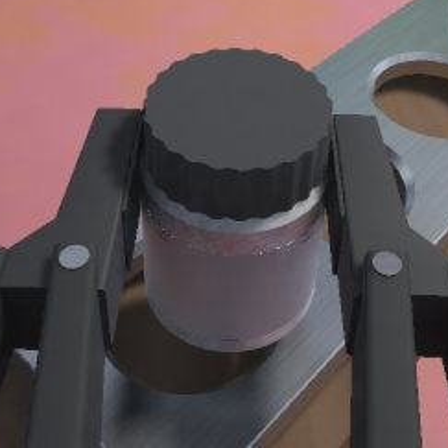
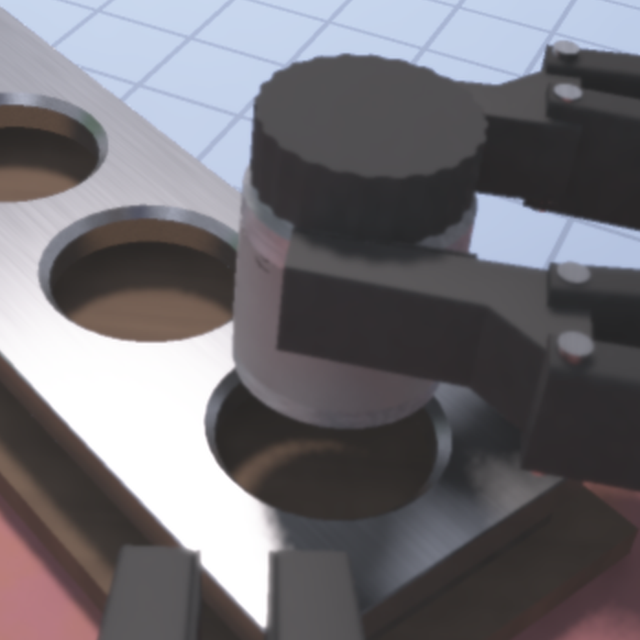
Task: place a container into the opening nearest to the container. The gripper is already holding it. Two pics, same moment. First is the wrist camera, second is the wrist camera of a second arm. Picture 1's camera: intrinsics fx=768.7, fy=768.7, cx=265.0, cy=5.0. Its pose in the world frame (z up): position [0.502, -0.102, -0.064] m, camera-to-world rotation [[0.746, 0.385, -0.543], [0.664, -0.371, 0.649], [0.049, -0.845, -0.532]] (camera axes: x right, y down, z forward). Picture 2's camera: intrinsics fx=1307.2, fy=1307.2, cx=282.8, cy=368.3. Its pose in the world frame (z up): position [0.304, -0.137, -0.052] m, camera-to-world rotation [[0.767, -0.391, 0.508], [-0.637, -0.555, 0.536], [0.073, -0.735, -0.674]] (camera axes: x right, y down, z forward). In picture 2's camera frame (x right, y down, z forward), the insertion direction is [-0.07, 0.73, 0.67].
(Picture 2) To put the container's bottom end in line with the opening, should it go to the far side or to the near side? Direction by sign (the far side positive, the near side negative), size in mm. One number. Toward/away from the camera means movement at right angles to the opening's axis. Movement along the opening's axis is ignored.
-8.5
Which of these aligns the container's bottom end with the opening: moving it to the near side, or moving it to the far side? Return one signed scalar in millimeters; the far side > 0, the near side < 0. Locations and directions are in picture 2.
-8.5
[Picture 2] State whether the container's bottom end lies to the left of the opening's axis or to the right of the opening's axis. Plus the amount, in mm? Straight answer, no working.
0.1 mm right
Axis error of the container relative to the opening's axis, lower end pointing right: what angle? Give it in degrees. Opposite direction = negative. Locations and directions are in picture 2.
0
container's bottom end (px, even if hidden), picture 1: (229, 280)
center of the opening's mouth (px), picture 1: (191, 301)
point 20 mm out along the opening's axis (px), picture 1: (190, 240)
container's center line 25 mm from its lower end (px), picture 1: (234, 199)
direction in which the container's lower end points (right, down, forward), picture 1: [-0.06, 0.84, 0.53]
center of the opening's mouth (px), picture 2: (327, 426)
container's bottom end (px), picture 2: (336, 362)
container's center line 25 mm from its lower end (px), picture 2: (352, 247)
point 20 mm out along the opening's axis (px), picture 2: (339, 339)
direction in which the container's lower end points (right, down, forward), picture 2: [-0.07, 0.74, 0.67]
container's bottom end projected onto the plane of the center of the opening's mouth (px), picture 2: (332, 392)
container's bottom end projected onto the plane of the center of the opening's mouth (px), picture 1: (229, 302)
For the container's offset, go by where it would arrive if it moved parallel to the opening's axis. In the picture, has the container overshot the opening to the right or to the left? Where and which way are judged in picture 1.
It has overshot to the right.
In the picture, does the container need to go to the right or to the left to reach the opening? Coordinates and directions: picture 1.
It needs to go to the left.
